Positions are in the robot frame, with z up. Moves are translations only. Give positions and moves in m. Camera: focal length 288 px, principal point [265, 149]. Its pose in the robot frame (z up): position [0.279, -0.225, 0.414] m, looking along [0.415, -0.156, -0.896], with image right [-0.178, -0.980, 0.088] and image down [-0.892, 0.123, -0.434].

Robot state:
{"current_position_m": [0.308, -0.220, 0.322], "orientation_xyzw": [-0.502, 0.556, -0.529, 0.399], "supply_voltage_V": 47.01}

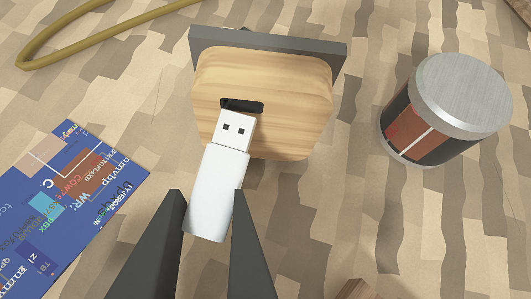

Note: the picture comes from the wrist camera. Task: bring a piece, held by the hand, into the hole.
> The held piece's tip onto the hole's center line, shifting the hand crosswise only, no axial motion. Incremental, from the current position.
[0.000, 0.000, 0.000]
